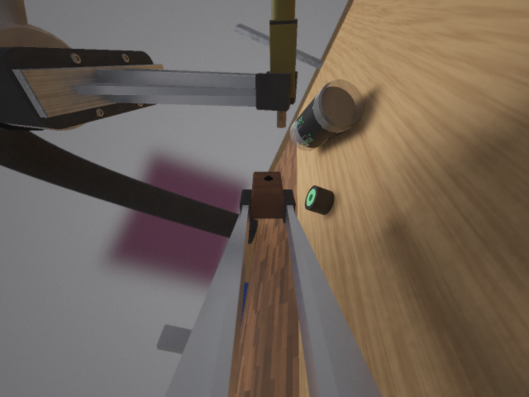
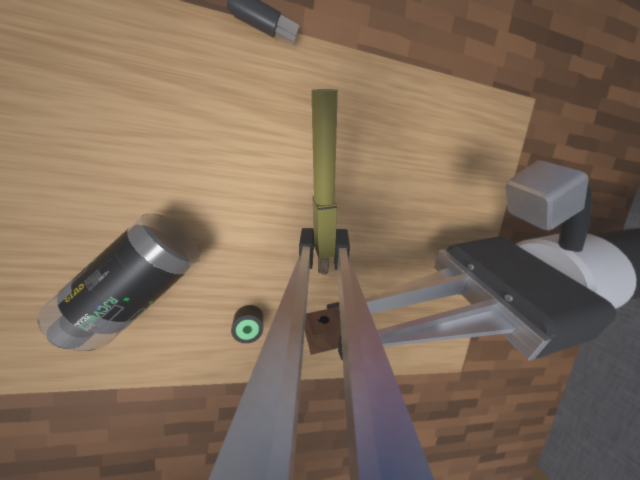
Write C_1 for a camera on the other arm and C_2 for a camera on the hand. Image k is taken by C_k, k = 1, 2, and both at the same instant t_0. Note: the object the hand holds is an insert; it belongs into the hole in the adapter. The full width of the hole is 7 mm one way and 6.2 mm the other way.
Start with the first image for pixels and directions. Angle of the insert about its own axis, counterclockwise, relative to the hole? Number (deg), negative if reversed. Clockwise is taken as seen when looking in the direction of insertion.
-1
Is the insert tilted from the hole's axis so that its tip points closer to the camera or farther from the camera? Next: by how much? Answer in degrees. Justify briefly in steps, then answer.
If it were straight, the insert would be seen about 74° from end-on
It's seen about 77° from end-on
Its rear end leans 77 - 74 = 3° farther from the camera, so its tip points closer to the camera
Answer: 3° closer
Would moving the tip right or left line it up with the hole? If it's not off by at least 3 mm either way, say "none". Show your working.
Tip at x=281, y=126, hole at x=268, y=178
Gap along the axis ≈ 34.7 mm
Pushed straight in, it lands at x=278, y=178
Its miss has a component of 10.3 px right
Scale that way ≈ 1.47 px/mm
Offset = 10.3 / 1.47 = 7.0 mm
Answer: left
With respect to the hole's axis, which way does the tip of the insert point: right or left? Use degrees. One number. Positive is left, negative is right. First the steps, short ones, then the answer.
Tip at x=281, y=126
50 mm back along its center line: x=283, y=13
If it were straight, that would be at x=286, y=12
The difference has a component of 3.5 px left
At about 2.24 px/mm, that's 3.5 / 2.24 = 1.6 mm
Its rear end leans asin(1.6 / 50) = 2° that way, so its tip points right
Answer: -2
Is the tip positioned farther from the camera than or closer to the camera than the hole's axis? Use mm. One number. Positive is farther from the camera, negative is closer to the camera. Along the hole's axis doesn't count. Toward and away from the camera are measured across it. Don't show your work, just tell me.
-0.1
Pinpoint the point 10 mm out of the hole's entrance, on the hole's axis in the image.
x=268, y=165
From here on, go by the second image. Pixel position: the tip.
x=324, y=271
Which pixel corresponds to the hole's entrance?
x=324, y=319
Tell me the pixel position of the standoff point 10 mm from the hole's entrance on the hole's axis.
x=325, y=309
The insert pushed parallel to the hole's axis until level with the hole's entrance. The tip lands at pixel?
x=322, y=310
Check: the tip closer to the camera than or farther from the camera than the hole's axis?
farther
